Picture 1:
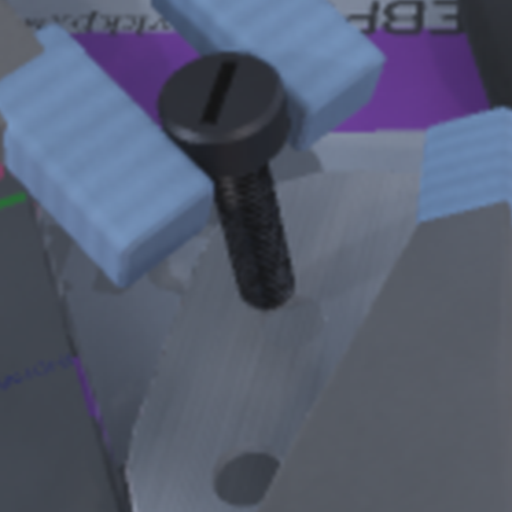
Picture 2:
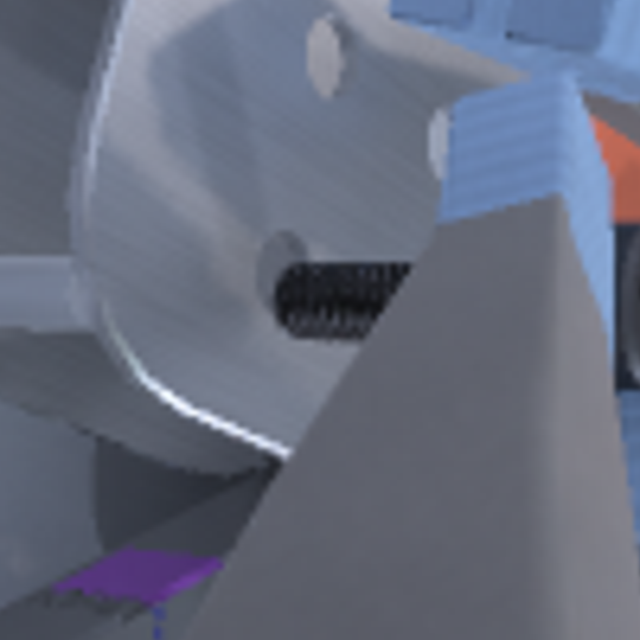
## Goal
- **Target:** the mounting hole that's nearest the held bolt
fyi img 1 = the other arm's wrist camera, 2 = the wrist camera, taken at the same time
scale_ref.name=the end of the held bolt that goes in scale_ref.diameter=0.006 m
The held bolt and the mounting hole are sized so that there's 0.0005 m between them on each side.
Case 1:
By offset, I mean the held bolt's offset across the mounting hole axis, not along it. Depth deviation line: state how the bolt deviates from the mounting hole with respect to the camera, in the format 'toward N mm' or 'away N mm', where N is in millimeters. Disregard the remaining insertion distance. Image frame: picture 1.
away 2.7 mm
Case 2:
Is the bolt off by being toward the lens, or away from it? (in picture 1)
Away from the lens, 2.7 mm.
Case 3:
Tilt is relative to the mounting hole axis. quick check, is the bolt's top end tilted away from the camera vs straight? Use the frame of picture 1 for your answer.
no
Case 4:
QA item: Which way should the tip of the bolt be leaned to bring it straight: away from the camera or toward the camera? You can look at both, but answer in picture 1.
The tip should be leaned 4° toward the camera.
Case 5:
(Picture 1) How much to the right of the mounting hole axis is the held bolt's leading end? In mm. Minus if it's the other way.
-1.7
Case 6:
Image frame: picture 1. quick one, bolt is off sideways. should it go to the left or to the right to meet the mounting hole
to the right
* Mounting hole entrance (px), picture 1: (291, 321)
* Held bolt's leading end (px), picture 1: (267, 288)
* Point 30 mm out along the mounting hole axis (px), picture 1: (245, 111)
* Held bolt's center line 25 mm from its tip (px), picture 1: (228, 127)
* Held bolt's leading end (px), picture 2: (293, 300)
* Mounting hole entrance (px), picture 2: (284, 274)
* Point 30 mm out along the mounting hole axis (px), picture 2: (633, 276)
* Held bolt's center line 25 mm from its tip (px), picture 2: (598, 304)
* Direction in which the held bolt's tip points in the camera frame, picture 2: [-0.88, 0.03, 0.48]
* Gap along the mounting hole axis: 2.8 mm
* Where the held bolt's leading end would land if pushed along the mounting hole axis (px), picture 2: (263, 300)
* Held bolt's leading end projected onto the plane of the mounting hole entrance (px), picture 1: (271, 305)
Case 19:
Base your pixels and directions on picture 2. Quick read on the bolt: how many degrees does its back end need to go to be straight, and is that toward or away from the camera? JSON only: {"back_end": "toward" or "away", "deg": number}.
{"back_end": "toward", "deg": 4}
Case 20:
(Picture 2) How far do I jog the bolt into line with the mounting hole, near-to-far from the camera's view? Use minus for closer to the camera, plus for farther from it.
+2.5 mm
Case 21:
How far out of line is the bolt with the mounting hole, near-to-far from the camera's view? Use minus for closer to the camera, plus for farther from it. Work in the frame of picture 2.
-2.5 mm
